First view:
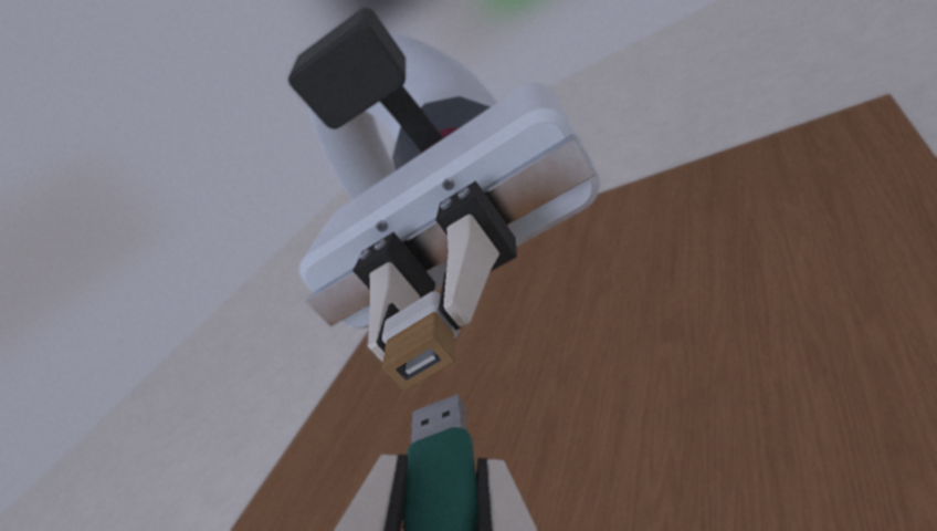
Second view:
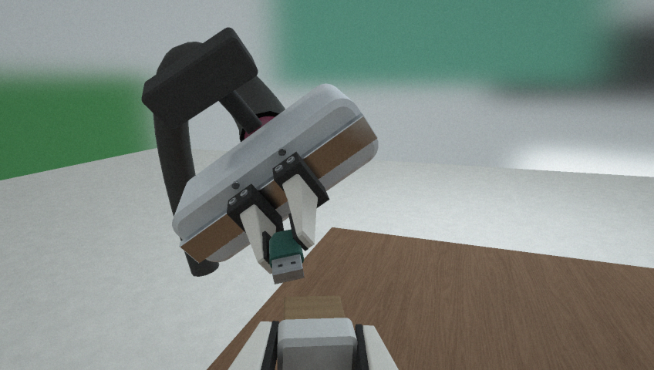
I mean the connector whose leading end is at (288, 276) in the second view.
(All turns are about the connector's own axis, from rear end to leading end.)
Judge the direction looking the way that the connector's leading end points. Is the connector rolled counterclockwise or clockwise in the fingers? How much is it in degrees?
counterclockwise, 26.5°
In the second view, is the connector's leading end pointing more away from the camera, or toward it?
toward
